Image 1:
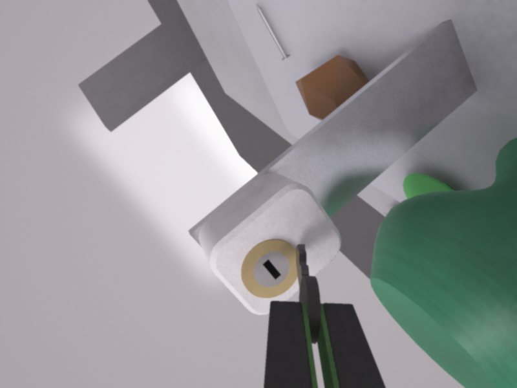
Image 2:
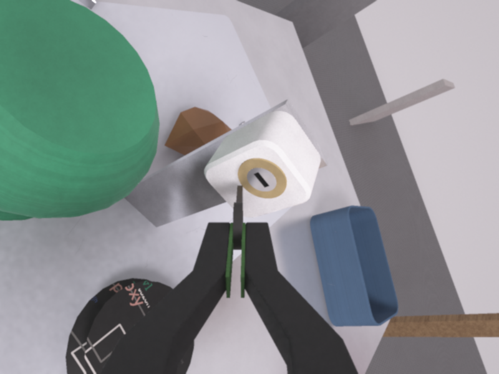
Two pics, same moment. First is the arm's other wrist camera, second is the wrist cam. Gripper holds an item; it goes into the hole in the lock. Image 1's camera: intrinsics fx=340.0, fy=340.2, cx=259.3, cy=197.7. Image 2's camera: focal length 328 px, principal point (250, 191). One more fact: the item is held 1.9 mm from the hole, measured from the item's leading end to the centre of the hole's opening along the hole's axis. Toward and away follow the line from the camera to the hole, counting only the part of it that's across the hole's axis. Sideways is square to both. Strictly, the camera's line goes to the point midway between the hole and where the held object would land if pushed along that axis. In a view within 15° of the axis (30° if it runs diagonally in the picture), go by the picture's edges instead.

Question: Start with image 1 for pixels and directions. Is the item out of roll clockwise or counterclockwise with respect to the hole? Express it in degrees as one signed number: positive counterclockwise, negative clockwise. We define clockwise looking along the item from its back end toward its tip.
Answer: -36
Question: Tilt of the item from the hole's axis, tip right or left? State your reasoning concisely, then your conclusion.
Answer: Tip at (299, 248)
30 mm back along its center line: (308, 306)
If it were straight, that would be at (341, 283)
The difference has a component of 39.4 px left
At about 3.21 px/mm, that's 39.4 / 3.21 = 12.3 mm
Its back end leans asin(12.3 / 30) = 24° that way, so its tip points right
Final answer: right
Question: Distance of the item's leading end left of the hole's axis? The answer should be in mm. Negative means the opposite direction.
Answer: -13.5
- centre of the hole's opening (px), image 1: (271, 269)
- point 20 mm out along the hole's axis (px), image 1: (292, 294)
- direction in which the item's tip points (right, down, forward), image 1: [0.01, -0.48, 0.88]
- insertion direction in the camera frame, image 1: [-0.32, -0.23, 0.92]
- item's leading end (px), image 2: (240, 190)
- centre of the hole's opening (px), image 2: (261, 179)
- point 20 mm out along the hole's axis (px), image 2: (248, 209)
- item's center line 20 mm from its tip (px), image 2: (239, 211)
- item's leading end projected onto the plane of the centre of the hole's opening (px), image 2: (241, 187)
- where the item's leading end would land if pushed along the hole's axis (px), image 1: (297, 246)
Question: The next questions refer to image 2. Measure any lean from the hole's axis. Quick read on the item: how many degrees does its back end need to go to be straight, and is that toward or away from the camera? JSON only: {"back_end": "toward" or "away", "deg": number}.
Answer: {"back_end": "away", "deg": 21}
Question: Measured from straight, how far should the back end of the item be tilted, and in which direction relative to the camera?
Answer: 21°, away from the camera
